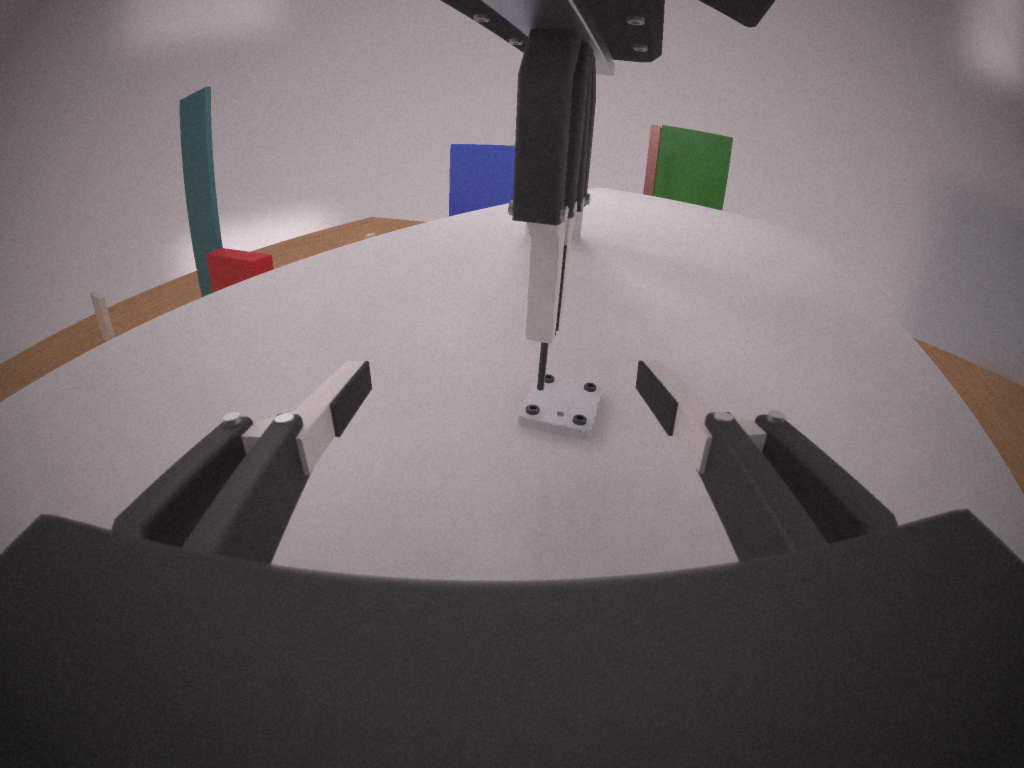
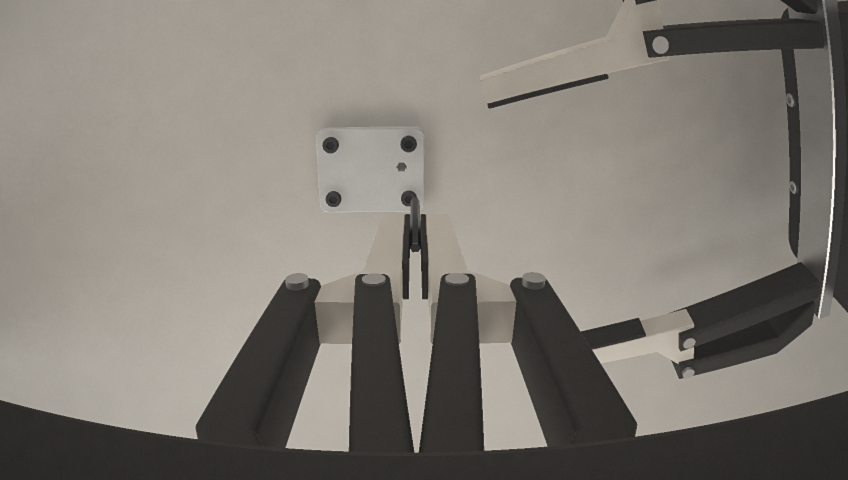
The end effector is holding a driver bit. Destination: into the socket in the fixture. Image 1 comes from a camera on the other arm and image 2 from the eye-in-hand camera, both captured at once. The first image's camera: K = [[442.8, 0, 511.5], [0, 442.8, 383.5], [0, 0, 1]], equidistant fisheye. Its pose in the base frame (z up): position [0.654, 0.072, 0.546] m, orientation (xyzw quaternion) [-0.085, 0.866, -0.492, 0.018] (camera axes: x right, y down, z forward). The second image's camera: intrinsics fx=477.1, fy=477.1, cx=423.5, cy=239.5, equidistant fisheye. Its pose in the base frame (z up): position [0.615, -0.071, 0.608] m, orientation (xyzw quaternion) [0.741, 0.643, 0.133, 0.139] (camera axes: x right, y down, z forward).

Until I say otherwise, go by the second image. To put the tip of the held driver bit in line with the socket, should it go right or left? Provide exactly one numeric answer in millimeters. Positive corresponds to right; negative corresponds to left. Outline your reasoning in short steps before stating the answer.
Tip at (415, 201), socket at (401, 167)
Gap along the axis ≈ 12.8 mm
Pushed straight in, it lands at (415, 190)
Its miss has a component of 12.9 px right
Scale that way ≈ 2.79 px/mm
Offset = 12.9 / 2.79 = 4.6 mm
Final answer: -4.6
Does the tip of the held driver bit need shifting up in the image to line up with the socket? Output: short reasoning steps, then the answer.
Tip at (415, 201), socket at (401, 167)
Gap along the axis ≈ 12.8 mm
Pushed straight in, it lands at (415, 190)
Its miss has a component of 23.4 px down in the image
Scale that way ≈ 2.69 px/mm
Offset = 23.4 / 2.69 = 8.7 mm
Final answer: Yes
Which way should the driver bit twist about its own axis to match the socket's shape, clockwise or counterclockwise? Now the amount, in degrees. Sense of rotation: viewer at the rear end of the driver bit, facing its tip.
Unclear from this view: somewhere between 6° clockwise and 23° counterclockwise. A closer look or another angle would help.
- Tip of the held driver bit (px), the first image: (540, 389)
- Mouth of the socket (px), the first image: (560, 413)
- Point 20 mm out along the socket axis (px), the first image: (566, 372)
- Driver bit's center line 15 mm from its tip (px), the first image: (543, 355)
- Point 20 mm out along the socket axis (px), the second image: (400, 181)
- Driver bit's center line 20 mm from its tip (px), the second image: (415, 221)
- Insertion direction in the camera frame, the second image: [-0.02, -0.38, 0.93]
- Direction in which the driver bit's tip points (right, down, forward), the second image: [-0.02, -0.38, 0.93]
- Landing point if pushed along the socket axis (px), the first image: (537, 415)
